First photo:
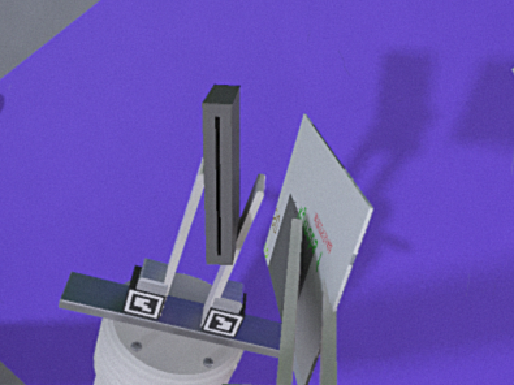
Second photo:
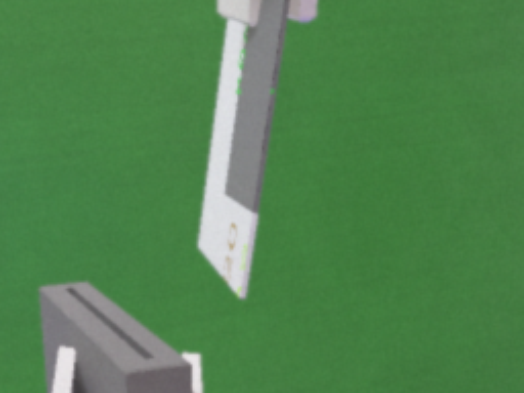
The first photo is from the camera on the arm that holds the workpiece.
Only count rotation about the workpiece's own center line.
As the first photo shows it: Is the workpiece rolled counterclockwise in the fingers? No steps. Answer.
no
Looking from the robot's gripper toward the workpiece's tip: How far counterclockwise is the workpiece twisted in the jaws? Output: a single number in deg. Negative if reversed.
-14.3
